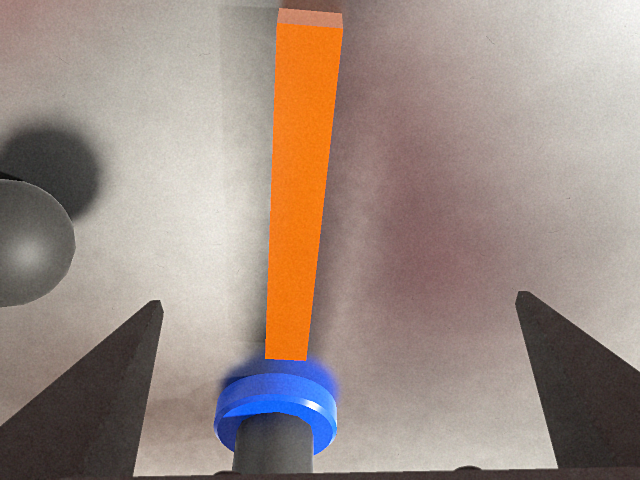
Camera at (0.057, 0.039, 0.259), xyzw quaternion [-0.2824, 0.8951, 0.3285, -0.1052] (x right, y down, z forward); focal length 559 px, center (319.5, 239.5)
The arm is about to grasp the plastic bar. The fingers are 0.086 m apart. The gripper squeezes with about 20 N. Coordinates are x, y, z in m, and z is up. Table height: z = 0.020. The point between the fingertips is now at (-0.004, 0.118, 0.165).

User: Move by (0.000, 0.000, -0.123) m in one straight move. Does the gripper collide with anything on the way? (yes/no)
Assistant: no

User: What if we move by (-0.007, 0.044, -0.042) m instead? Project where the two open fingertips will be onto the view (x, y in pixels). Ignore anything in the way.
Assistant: (152, 294) and (400, 288)

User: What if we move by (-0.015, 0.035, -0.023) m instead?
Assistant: (172, 333) and (443, 326)

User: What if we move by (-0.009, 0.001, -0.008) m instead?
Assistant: (200, 298) and (531, 290)

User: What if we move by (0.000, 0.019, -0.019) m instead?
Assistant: (145, 295) and (446, 287)
